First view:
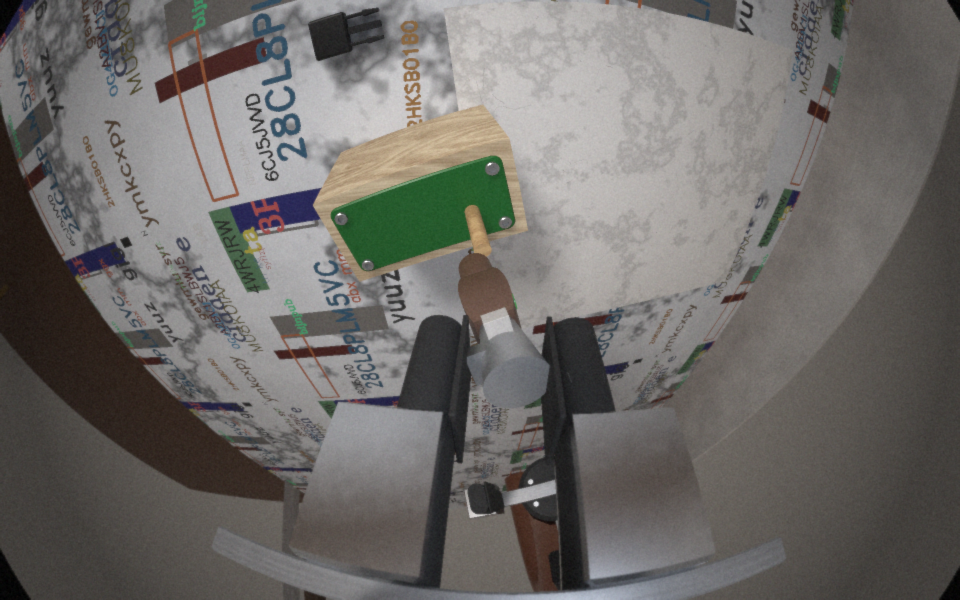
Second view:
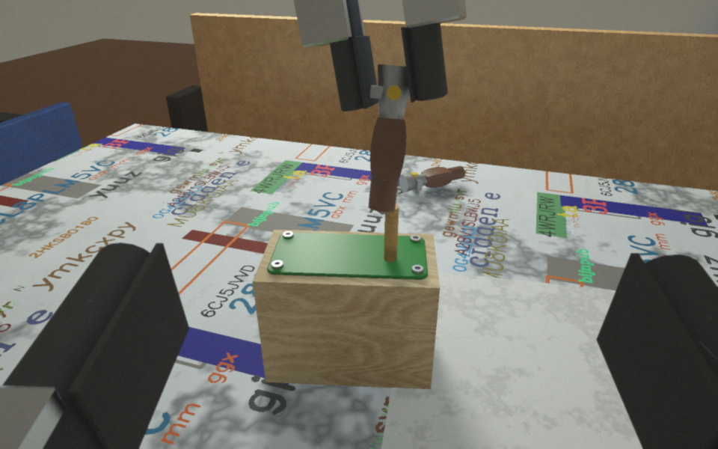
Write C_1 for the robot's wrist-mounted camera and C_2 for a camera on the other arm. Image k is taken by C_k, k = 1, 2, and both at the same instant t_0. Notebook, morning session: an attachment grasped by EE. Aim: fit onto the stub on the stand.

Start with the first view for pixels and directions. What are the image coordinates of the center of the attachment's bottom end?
(474, 267)

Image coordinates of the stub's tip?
(482, 250)

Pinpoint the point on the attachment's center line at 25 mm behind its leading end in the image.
(485, 297)

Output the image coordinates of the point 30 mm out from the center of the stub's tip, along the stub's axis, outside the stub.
(496, 302)

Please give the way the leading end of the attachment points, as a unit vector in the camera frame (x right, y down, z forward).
[-0.18, -0.48, 0.86]

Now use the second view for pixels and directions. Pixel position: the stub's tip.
(392, 206)

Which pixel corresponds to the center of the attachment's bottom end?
(381, 208)

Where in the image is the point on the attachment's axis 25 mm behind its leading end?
(386, 159)

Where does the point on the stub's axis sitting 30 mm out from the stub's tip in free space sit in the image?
(393, 151)

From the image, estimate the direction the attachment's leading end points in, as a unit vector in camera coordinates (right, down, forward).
[-0.09, 0.96, 0.27]

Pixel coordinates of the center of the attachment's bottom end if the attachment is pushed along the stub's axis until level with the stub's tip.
(381, 211)

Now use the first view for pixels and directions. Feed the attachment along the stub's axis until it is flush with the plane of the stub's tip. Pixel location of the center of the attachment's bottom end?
(474, 265)

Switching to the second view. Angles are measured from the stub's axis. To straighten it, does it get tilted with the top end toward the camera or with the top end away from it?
Top toward

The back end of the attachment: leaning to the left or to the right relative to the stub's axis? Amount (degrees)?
4.7° right

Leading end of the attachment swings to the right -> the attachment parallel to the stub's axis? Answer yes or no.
yes

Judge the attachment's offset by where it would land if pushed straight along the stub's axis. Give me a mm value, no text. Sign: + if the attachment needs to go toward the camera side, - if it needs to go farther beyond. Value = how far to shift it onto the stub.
-6.0

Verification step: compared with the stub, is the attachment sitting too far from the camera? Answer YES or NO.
NO

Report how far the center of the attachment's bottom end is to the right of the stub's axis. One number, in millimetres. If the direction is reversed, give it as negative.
-5.3

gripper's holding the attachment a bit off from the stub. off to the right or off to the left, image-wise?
to the left
